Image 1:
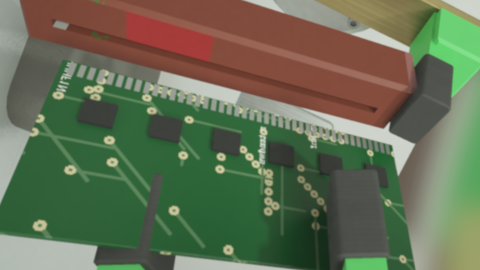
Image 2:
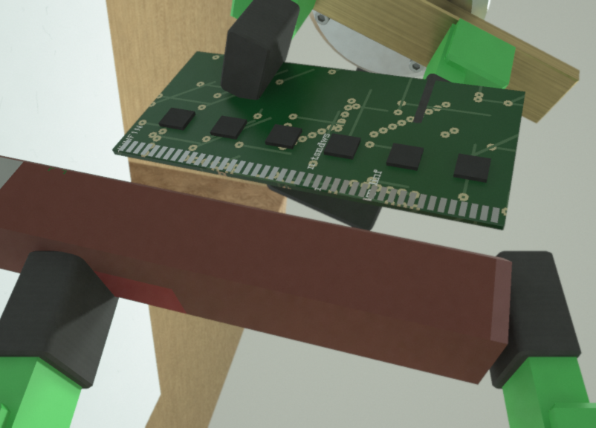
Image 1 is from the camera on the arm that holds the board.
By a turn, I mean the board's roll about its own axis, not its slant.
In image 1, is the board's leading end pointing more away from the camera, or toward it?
Away

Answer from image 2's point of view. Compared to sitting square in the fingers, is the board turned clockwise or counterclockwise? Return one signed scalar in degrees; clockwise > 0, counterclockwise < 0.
-24

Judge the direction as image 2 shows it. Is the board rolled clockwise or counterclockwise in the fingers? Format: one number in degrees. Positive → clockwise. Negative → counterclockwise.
-24
